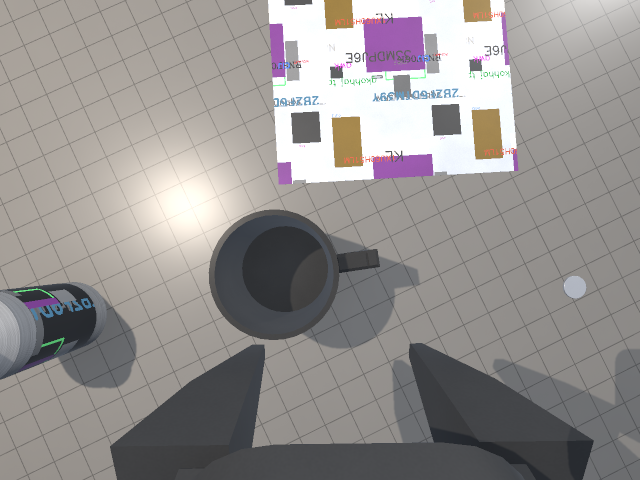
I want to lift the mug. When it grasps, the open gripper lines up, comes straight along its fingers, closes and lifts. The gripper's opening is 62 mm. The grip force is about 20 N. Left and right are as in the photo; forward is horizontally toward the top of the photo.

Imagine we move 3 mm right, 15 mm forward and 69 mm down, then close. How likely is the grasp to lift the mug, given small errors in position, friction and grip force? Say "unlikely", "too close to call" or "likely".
too close to call
